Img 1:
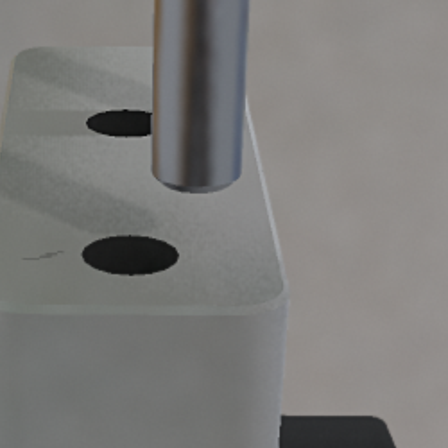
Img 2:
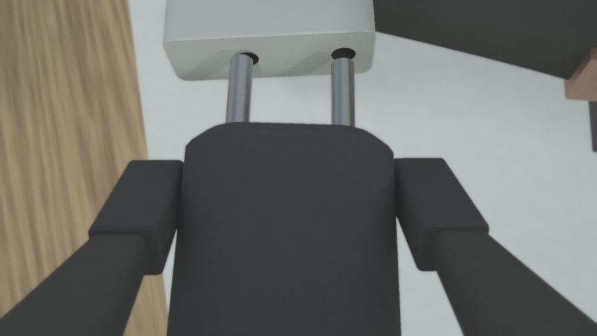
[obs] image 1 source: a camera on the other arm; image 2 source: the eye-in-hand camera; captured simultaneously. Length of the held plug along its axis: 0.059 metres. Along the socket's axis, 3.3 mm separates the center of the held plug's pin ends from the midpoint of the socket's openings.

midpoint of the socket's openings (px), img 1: (128, 183)
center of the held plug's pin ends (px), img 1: (201, 122)
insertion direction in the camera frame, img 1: [-0.01, 0.86, 0.52]
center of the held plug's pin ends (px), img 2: (292, 60)
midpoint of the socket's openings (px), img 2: (295, 56)
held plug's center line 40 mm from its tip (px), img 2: (286, 270)
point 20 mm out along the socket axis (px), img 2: (296, 149)
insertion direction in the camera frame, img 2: [-0.02, -0.92, 0.39]
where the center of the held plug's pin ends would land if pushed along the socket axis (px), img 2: (292, 45)
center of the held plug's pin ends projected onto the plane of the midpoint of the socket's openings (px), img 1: (199, 181)

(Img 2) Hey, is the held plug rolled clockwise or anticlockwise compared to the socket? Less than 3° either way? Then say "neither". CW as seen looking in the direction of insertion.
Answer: clockwise

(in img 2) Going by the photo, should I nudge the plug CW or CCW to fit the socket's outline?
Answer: Nudge it 4° CCW.

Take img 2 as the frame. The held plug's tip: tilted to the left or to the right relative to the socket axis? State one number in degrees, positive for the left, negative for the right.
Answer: -2

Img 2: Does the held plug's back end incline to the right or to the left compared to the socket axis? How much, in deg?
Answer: left, 2°

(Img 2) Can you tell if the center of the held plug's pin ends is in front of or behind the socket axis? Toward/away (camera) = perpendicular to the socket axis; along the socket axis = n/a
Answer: in front

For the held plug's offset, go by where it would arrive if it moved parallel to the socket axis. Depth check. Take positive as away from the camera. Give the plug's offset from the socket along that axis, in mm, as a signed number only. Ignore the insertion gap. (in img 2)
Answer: -3.8

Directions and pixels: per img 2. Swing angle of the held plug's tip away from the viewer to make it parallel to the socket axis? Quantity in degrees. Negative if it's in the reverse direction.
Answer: 0
